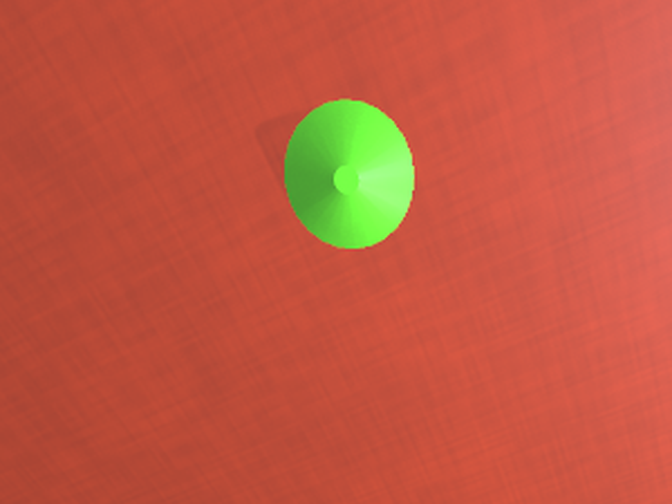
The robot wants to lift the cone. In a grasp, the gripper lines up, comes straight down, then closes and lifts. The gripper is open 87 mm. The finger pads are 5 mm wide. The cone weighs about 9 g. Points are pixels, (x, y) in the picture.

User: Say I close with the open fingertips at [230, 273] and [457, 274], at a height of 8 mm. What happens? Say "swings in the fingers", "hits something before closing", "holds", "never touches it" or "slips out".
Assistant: never touches it
